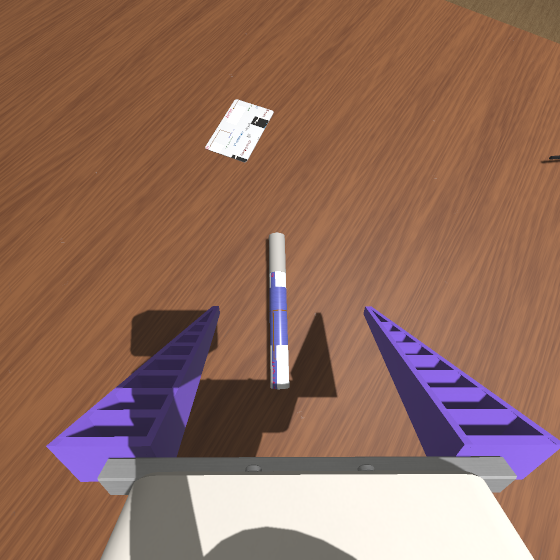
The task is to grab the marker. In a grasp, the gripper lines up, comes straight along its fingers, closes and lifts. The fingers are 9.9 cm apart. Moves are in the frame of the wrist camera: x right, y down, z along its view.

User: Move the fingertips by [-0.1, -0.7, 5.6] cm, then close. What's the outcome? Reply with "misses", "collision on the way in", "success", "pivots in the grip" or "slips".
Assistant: success

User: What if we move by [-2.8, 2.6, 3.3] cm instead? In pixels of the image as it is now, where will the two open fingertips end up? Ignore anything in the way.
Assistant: [196, 336] and [316, 336]

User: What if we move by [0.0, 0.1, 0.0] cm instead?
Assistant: [219, 311] and [364, 311]
